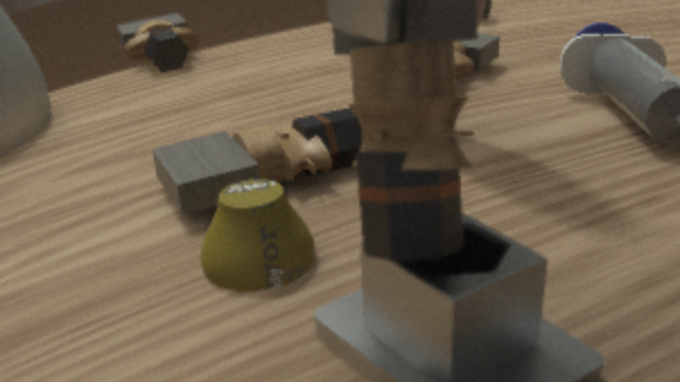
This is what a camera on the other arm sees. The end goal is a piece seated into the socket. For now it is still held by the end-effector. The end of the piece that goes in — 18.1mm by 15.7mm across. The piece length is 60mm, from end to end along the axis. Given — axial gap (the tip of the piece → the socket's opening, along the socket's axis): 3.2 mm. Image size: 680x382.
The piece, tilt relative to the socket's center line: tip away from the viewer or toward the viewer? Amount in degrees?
toward, 19.5°

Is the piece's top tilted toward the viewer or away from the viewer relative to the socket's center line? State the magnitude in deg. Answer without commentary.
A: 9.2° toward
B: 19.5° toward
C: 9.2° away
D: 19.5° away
D

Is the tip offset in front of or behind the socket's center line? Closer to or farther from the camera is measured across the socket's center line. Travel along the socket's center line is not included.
in front

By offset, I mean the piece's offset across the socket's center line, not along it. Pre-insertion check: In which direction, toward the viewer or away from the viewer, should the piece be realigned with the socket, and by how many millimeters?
Away from the viewer, 7.5 mm

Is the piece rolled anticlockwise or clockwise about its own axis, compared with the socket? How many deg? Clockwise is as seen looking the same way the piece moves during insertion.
clockwise, 4.3°

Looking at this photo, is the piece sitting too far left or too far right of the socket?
It's sitting too far left.

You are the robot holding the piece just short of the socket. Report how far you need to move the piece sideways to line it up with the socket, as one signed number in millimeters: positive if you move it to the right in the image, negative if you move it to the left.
+7.3 mm

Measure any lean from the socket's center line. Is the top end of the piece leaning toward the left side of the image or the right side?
Left side

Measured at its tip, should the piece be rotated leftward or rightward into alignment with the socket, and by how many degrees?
Leftward, 4.1°

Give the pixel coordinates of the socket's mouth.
[453, 248]

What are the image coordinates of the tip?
[413, 252]

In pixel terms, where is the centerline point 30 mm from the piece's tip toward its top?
[403, 86]

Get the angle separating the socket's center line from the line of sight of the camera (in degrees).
60.5°

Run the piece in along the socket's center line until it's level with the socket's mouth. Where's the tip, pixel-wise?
[413, 267]

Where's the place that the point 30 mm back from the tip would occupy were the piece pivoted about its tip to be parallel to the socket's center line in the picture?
[414, 95]

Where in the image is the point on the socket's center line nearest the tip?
[453, 233]
